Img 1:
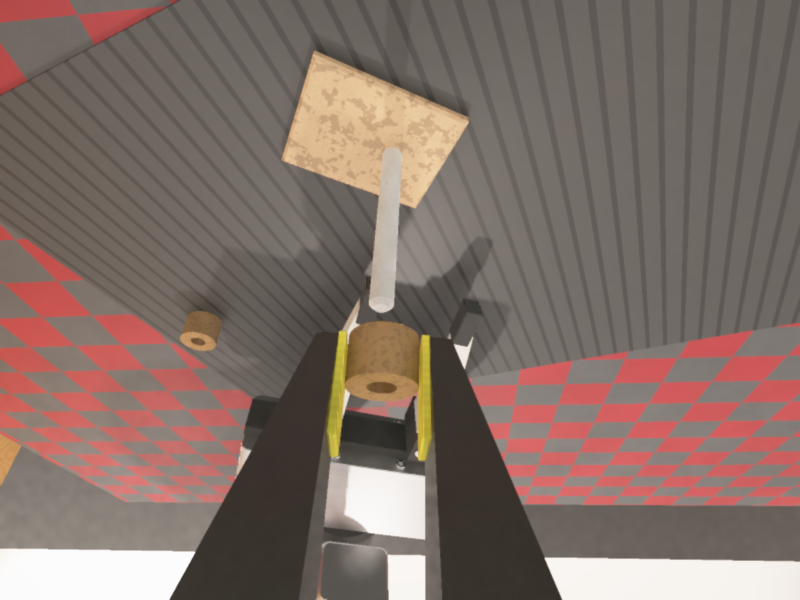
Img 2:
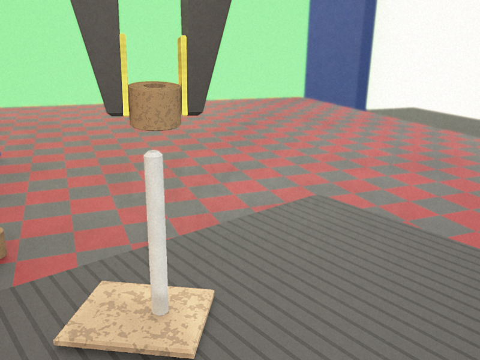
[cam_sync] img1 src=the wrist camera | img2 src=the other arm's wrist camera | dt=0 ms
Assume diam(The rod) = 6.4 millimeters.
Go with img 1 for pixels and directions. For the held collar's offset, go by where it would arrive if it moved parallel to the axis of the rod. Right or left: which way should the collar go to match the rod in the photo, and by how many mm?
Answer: Left, 1.3 mm
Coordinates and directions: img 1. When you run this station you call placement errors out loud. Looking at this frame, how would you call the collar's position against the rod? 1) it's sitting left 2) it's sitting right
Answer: 2
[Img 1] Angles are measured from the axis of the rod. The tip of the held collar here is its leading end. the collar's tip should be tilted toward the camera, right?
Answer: no
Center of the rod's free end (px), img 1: [381, 308]
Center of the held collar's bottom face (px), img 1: [384, 337]
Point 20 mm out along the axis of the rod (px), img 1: [375, 377]
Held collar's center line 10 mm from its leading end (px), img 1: [382, 376]
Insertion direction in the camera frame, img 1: [0.03, -0.79, 0.61]
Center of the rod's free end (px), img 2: [153, 151]
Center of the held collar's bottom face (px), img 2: [155, 124]
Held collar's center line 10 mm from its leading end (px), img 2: [154, 94]
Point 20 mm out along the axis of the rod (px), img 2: [150, 92]
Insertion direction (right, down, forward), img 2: [-0.02, 0.95, 0.30]
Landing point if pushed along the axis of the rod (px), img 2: [156, 150]
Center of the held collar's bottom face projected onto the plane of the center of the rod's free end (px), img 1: [386, 307]
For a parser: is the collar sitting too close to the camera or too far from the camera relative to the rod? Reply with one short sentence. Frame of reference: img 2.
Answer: It is too far from the camera.
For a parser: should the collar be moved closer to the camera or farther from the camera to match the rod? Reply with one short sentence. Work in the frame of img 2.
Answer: It should be moved closer to the camera.
